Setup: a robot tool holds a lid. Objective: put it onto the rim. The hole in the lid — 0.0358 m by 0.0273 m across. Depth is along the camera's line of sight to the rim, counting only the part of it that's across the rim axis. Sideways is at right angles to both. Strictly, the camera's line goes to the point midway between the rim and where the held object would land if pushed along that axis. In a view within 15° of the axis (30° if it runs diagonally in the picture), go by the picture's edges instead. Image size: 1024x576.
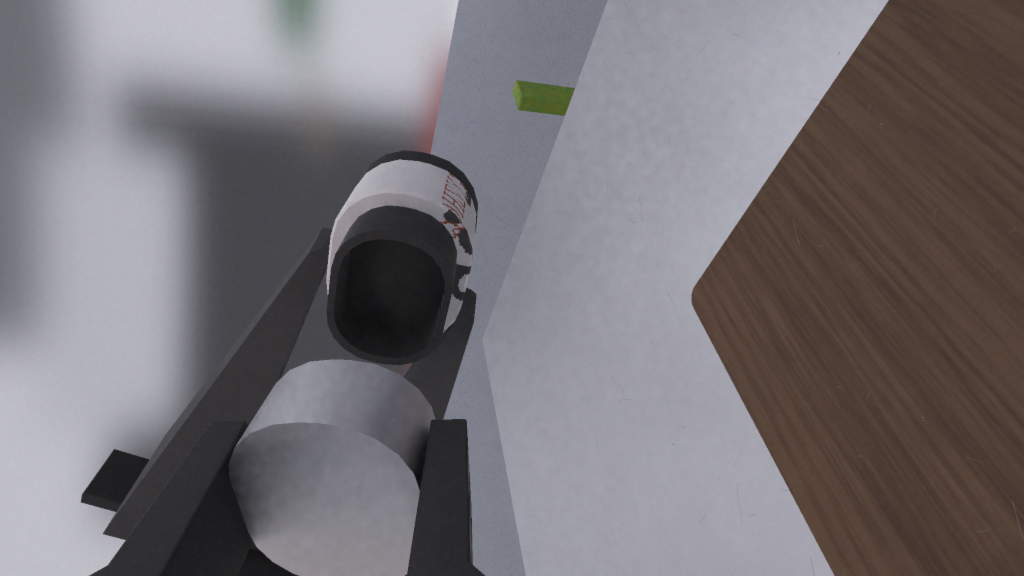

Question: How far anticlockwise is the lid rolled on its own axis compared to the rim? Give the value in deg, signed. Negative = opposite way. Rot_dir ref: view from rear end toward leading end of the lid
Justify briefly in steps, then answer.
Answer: Across its leading end, its midline runs from [277, 439] to [439, 446]
Matched to the rim, that would run from [276, 424] to [438, 461]
So it's rolled about 14° anticlockwise
=> +14
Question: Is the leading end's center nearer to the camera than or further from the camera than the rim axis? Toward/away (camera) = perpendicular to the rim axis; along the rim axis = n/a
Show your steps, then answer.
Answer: Leading end at [358, 443], rim at [388, 302]
Gap along the axis ≈ 29.0 mm
Pushed straight on, it lands at [385, 348]
Its miss has a component of 45.6 px further from the camera
Scale that way ≈ 3.65 px/mm
Offset = 45.6 / 3.65 = 12.5 mm
=> Further
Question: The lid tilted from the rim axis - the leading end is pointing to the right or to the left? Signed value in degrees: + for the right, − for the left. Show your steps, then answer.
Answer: Leading end at [358, 443]
10 mm back along its center line: [340, 486]
If it were straight, that would be at [345, 486]
The difference has a component of 4.1 px to the left
At about 5.98 px/mm, that's 4.1 / 5.98 = 0.7 mm
Its rear end leans asin(0.7 / 10) = 4° that way, so its leading end points to the right
=> +4
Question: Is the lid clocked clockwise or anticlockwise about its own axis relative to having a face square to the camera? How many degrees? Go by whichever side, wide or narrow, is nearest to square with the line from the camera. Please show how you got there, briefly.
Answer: Across its leading end, its midline runs from [277, 439] to [439, 446]
Square to the camera, that would run from [277, 415] to [435, 469]
So it's rolled about 23° anticlockwise
=> Anticlockwise, 23°
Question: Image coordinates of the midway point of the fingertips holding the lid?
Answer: [347, 461]
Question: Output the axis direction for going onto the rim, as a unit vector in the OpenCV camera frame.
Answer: [-0.01, -0.51, 0.86]
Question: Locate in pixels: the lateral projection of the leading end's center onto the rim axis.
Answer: [359, 390]
